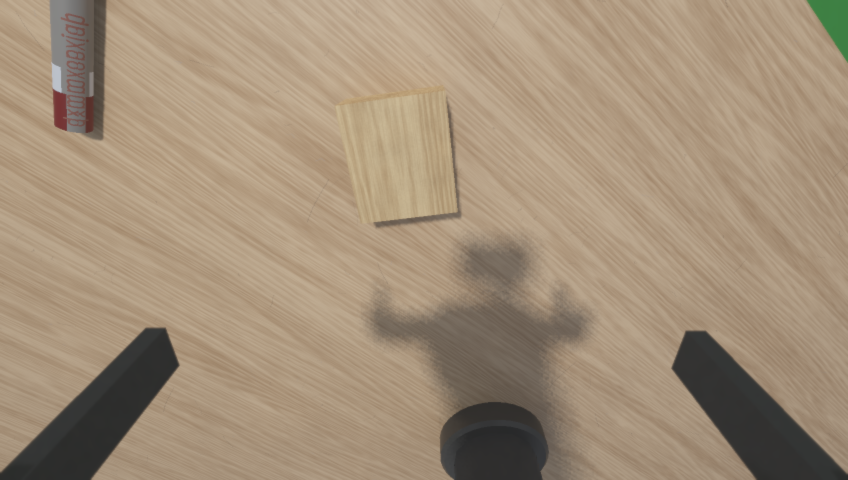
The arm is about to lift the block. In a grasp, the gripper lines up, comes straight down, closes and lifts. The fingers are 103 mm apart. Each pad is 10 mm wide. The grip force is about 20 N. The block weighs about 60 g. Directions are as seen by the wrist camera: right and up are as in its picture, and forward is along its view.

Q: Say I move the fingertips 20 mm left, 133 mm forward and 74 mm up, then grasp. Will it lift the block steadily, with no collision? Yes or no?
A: Yes

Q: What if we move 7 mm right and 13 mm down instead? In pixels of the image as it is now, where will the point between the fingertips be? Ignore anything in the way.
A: (459, 412)

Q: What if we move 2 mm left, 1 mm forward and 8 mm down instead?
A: (414, 384)

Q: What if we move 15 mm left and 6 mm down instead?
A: (349, 373)

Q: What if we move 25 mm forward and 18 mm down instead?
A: (424, 387)

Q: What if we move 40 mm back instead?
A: (426, 457)

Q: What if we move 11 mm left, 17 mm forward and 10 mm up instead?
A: (381, 286)
